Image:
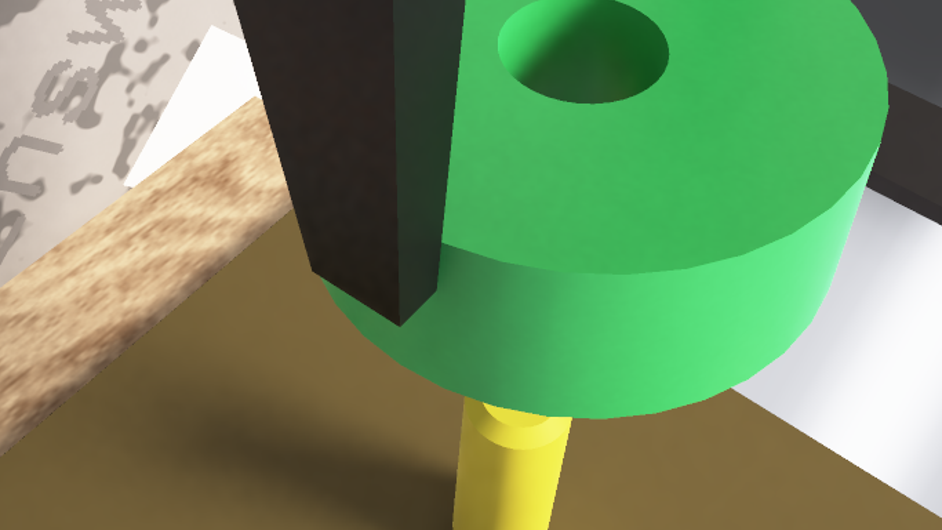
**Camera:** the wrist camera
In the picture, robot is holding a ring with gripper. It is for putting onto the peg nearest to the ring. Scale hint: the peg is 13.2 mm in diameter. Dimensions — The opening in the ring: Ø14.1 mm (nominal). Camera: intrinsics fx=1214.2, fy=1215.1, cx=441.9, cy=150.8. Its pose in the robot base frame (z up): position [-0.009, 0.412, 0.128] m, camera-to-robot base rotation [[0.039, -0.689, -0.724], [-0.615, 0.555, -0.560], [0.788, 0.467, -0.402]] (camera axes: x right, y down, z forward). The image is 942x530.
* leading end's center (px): (567, 195)
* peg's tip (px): (520, 392)
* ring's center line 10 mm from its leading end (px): (575, 115)
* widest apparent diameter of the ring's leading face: 535 px
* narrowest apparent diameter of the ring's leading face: 385 px
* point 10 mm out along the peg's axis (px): (527, 344)
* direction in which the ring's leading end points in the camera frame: [0.00, 0.72, 0.70]
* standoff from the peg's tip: 41.1 mm
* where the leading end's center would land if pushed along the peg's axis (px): (527, 428)
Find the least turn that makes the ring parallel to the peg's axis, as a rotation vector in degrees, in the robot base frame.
[0, -3, 0]
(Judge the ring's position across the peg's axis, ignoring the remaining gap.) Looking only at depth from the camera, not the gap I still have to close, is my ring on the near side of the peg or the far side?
It's on the near side.
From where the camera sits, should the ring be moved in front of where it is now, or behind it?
behind
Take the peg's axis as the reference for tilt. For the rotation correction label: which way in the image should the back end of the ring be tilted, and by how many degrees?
Right, 3°
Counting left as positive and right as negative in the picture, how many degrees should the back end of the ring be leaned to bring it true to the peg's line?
-3°
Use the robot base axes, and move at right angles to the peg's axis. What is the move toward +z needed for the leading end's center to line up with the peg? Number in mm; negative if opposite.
-3.5
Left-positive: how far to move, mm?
1.5 mm
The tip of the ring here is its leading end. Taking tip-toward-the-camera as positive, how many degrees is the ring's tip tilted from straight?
2 degrees
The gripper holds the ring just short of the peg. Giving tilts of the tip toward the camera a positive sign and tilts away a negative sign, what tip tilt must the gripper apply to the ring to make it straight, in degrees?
-2°
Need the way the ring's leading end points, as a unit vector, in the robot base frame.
[-1.00, 0.01, 0.05]
